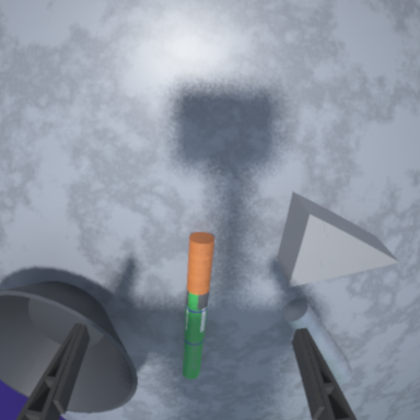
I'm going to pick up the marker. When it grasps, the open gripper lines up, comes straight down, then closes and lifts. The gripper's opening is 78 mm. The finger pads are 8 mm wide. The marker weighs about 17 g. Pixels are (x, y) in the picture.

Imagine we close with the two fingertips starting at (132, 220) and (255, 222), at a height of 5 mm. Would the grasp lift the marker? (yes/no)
no
